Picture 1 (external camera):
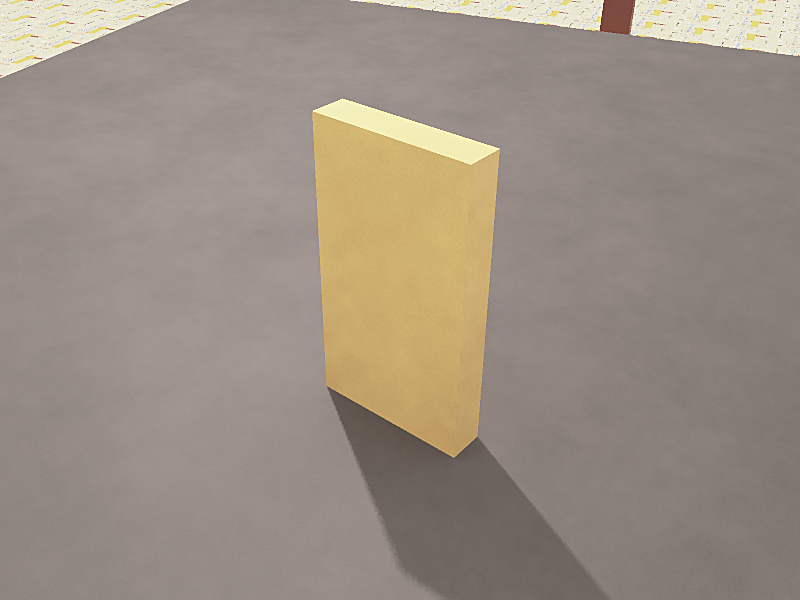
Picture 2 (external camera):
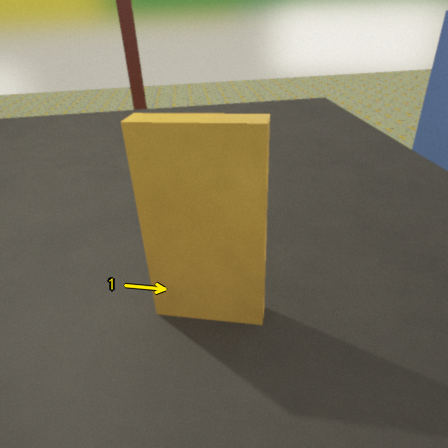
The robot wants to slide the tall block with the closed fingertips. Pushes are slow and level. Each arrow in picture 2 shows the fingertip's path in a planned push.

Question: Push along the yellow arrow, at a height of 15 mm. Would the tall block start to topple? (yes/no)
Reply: no
